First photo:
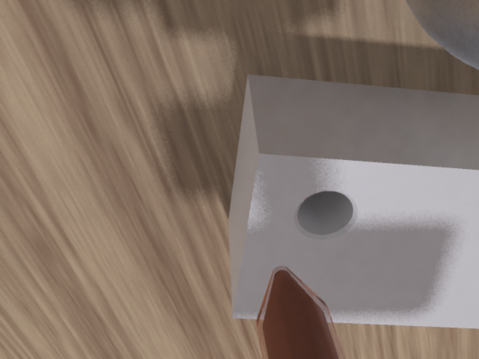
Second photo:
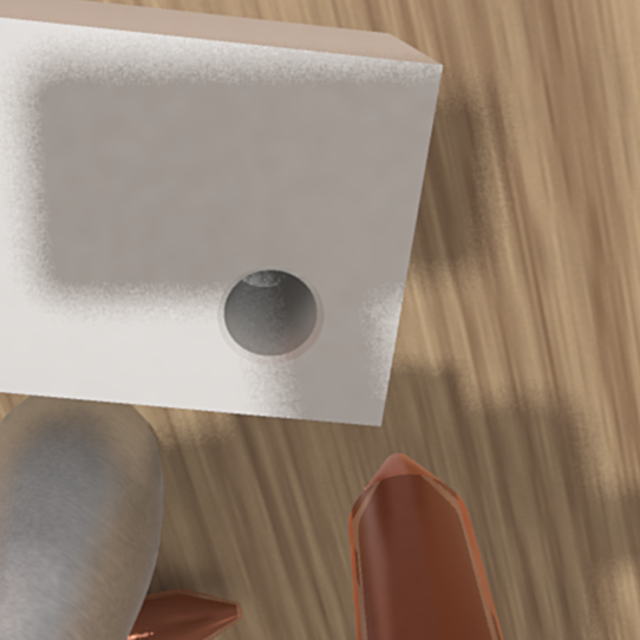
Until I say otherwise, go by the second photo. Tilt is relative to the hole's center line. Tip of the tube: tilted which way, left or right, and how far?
4° to the right
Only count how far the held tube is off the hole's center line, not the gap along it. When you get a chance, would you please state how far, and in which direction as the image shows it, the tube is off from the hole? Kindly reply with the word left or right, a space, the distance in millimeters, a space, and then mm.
right 11.0 mm
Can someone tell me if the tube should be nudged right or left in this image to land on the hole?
It should be nudged left.
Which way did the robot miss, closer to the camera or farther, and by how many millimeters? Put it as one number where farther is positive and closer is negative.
+9.5 mm
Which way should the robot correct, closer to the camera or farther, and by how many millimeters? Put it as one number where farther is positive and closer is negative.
-9.5 mm
